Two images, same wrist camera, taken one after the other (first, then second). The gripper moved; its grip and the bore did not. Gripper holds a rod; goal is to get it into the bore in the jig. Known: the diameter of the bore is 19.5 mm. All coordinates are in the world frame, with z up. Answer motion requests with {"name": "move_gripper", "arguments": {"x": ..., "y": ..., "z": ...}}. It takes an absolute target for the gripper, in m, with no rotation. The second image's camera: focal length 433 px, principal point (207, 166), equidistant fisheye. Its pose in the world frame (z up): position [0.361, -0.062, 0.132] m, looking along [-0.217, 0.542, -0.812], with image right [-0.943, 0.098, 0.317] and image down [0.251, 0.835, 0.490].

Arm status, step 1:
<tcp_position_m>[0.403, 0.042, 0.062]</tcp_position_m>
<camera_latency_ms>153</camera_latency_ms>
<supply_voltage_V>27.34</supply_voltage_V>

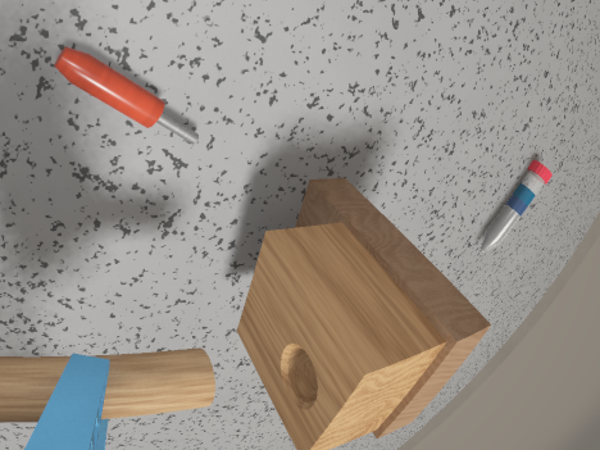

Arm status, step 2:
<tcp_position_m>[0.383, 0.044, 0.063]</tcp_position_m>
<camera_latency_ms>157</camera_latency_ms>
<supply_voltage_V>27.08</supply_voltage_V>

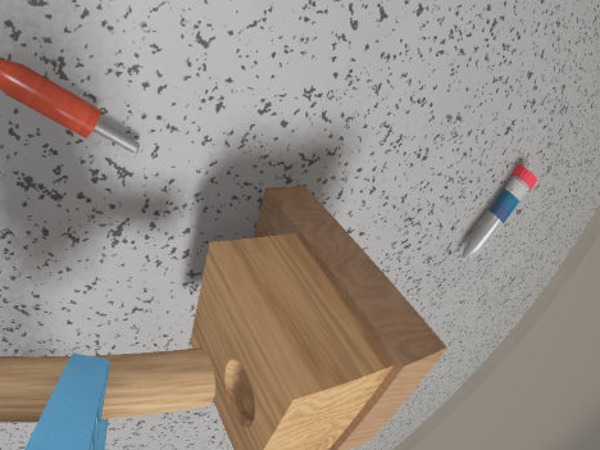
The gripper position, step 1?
[0.403, 0.042, 0.062]
